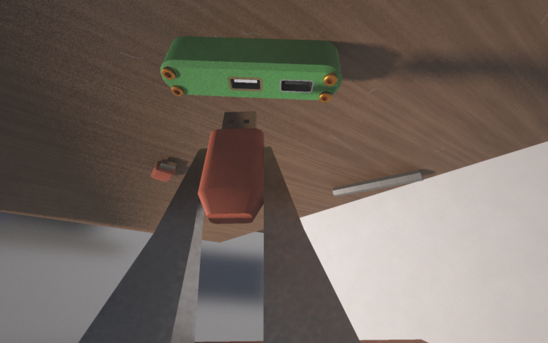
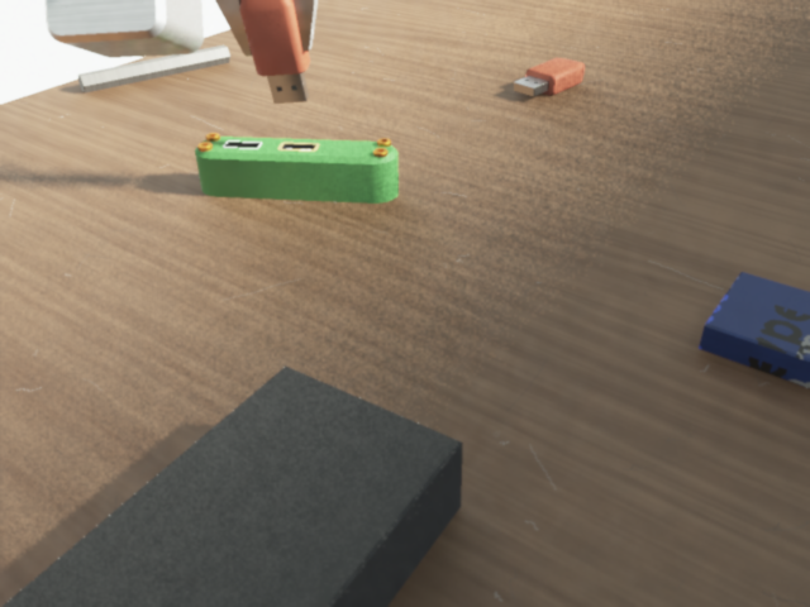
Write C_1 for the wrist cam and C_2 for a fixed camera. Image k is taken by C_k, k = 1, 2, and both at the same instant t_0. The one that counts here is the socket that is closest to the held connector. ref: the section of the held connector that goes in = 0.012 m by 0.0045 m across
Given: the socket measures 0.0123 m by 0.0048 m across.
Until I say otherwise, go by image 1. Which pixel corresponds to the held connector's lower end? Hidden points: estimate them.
x=241, y=116

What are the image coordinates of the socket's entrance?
x=245, y=84

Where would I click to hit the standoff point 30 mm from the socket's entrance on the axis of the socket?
x=235, y=143

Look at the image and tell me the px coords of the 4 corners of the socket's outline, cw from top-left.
x=230, y=78, x=259, y=79, x=260, y=89, x=232, y=88

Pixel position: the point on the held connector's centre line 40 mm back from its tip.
x=230, y=215

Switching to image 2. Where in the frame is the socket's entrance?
x=298, y=146

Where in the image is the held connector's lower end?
x=291, y=100

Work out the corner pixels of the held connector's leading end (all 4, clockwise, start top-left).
x=276, y=98, x=309, y=95, x=307, y=102, x=274, y=104

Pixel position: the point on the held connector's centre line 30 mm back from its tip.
x=271, y=17

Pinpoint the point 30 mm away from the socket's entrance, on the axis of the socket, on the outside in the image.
x=290, y=65

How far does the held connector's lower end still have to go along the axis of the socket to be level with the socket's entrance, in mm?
18.0 mm

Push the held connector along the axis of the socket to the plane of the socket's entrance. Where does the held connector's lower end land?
x=296, y=147

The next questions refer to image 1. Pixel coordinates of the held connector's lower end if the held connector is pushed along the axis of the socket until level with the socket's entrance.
x=246, y=82

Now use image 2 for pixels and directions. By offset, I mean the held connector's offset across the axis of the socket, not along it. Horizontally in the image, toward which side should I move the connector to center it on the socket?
The right.

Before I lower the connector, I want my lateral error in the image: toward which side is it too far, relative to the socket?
The left.

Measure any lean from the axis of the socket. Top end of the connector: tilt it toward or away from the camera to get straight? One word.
away

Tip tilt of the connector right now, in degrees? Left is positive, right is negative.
-7°

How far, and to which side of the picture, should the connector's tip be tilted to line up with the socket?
7° to the left

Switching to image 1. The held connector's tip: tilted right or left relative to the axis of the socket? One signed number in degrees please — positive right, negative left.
-3
